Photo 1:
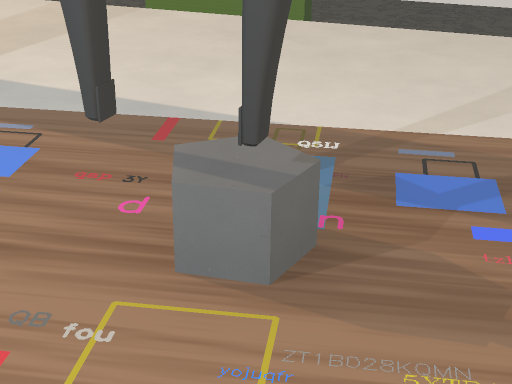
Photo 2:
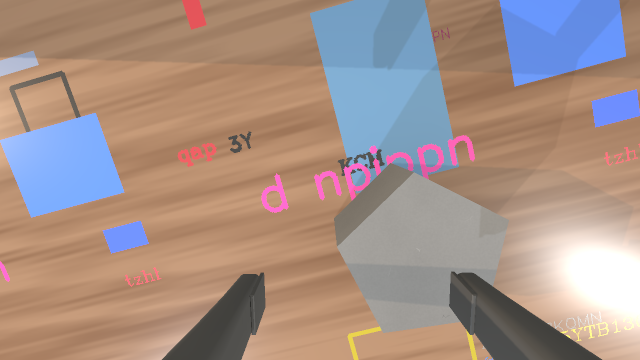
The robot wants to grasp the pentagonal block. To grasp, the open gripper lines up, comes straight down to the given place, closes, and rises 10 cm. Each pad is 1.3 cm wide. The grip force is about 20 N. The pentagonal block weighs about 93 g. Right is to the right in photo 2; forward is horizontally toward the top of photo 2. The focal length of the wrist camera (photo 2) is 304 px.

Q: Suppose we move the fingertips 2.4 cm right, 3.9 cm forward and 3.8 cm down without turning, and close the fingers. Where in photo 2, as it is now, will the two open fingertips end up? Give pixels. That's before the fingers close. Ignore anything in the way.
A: (333, 165) and (475, 163)

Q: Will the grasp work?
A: No.

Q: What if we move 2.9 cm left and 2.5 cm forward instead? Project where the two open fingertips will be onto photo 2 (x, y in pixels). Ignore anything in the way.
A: (174, 217) and (363, 215)

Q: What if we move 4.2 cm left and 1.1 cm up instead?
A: (122, 305) and (324, 305)

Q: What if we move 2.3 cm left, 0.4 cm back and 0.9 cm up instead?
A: (186, 315) and (385, 314)
